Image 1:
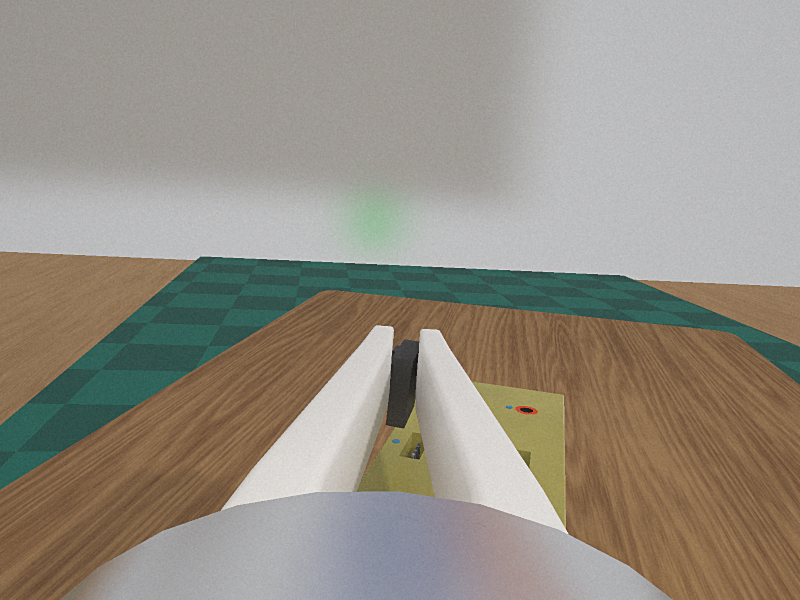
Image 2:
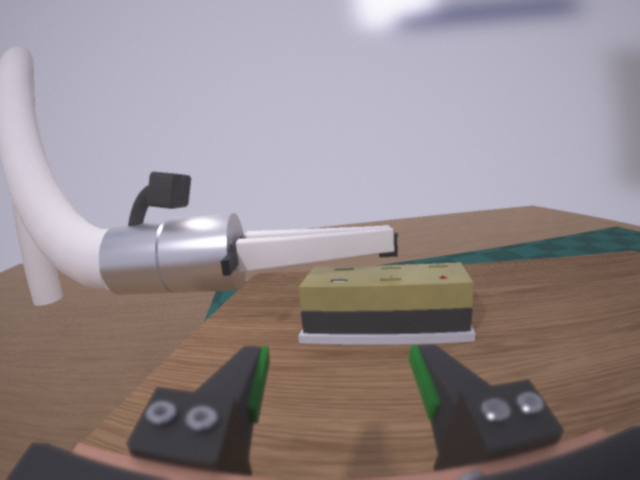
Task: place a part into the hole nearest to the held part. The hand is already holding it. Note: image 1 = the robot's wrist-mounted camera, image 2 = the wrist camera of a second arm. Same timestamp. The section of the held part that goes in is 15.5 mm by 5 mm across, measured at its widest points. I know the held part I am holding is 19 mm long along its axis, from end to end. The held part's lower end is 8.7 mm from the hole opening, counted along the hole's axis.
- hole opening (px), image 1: [415, 445]
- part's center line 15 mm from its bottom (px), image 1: [406, 364]
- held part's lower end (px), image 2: [388, 256]
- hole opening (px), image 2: [391, 268]
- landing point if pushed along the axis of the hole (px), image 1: [398, 445]
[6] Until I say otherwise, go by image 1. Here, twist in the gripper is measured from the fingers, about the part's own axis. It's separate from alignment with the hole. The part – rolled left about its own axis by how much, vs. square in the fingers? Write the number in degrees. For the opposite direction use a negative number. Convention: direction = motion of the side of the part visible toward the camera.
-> 9
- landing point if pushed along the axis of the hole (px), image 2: [389, 266]
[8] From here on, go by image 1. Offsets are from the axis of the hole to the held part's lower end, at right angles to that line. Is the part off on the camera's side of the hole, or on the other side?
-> the camera's side
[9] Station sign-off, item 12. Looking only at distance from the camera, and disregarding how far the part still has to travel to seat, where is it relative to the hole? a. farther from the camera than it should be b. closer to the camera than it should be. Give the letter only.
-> b
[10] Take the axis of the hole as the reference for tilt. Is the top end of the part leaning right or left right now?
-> Right
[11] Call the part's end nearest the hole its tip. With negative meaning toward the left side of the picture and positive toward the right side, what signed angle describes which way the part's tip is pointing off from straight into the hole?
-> -3°
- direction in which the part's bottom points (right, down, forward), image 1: [-0.11, 0.97, 0.23]
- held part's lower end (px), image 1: [400, 416]
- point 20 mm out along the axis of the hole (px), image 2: [390, 244]
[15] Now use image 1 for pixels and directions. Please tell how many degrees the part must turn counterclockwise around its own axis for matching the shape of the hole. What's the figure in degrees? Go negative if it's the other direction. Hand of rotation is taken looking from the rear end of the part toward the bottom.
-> -3
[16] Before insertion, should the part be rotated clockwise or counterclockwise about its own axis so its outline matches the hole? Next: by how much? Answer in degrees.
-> clockwise, 3°
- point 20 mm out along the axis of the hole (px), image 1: [421, 376]
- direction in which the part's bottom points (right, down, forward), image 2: [0.10, 0.96, 0.25]
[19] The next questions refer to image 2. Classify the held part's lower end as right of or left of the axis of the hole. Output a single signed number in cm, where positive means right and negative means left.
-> -0.2
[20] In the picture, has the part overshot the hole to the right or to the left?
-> It has overshot to the left.
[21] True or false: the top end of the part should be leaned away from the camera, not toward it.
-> True
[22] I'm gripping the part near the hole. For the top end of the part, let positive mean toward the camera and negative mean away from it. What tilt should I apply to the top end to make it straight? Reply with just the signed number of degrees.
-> -3
